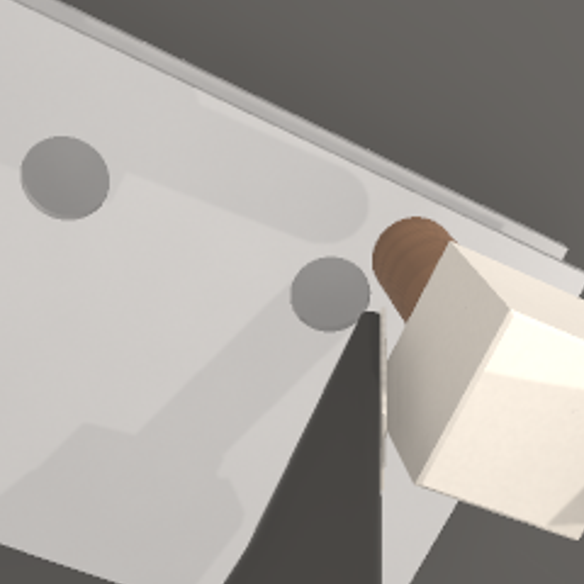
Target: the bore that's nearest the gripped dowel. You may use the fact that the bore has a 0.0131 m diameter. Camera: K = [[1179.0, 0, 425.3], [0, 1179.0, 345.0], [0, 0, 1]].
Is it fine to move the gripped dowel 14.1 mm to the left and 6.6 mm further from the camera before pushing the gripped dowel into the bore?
Not yet. Tilt the gripped dowel's back end 6° to the left, pivoting on its tip. Then make that move, and push it straight in.
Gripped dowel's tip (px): [413, 257]
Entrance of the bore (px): [330, 294]
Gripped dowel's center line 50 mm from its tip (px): [520, 397]
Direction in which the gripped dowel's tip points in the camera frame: [-0.25, -0.39, 0.89]
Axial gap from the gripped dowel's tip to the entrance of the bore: 12.0 mm
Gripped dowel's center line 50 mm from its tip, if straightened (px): [471, 400]
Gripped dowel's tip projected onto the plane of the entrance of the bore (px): [403, 233]
